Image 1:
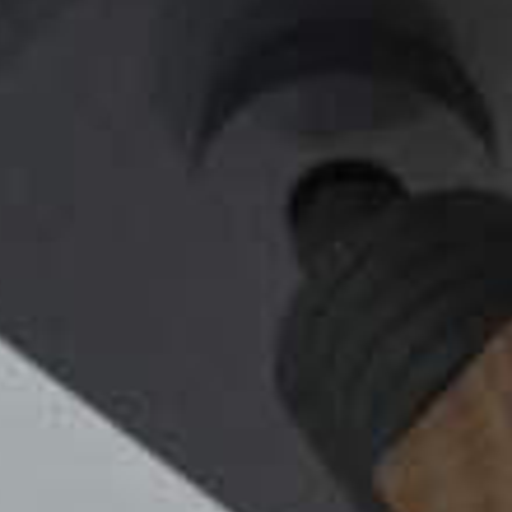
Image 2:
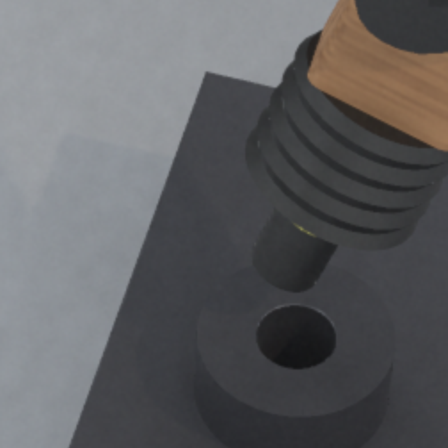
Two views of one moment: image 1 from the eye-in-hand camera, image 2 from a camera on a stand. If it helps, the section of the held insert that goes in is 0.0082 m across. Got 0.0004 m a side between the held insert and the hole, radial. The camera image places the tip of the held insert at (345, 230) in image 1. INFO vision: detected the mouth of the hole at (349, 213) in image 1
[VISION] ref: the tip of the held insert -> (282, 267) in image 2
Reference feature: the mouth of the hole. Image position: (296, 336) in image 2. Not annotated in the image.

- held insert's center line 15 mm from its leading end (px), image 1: (440, 343)
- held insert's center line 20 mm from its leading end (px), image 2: (358, 136)
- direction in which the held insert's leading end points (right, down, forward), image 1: [-0.54, -0.50, 0.68]

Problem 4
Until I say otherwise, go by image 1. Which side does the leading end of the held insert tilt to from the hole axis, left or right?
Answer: left
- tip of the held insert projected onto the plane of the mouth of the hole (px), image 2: (278, 315)

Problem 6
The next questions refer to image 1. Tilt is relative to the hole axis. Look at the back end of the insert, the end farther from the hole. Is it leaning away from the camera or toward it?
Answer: Away
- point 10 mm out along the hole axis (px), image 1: (349, 283)
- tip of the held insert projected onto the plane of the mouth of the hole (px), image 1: (345, 171)
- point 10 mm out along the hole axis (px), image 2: (301, 280)
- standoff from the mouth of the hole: 8.7 mm

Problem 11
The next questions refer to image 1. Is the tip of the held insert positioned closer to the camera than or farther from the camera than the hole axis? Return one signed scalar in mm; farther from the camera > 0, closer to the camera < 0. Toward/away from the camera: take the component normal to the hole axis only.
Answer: -3.5

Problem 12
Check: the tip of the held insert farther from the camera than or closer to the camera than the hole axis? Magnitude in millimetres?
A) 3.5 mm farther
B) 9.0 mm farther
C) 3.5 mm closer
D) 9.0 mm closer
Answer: C
